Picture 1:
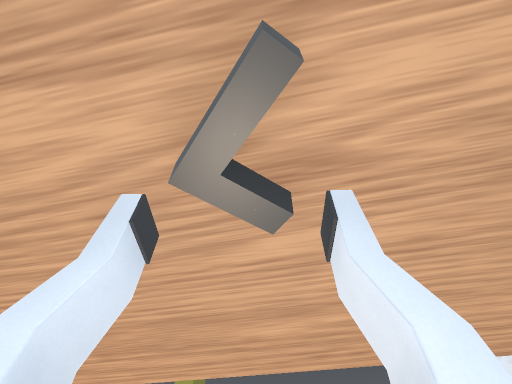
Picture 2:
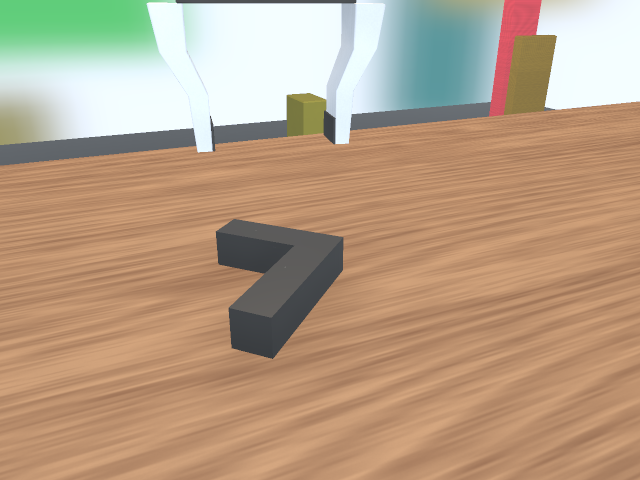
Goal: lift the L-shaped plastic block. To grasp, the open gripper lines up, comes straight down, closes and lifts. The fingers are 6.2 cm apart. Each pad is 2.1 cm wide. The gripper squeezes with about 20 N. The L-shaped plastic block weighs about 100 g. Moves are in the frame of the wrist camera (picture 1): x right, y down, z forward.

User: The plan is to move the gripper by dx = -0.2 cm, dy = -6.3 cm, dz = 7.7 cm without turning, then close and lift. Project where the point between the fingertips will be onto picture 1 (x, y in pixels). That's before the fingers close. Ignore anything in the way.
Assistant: (241, 103)

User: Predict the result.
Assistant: It's held firmly, and lifts cleanly.

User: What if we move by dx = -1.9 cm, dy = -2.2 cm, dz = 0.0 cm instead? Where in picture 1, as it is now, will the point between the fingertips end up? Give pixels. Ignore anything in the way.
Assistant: (185, 154)

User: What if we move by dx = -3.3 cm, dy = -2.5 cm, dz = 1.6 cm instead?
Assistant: (161, 152)

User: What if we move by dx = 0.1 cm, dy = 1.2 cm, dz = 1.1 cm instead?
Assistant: (242, 241)

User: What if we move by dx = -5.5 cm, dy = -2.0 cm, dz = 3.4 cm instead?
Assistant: (126, 167)

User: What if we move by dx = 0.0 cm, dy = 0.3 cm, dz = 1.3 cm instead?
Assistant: (239, 218)

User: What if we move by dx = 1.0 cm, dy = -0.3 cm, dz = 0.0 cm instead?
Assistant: (265, 205)

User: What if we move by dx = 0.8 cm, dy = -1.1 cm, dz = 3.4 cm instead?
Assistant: (259, 186)
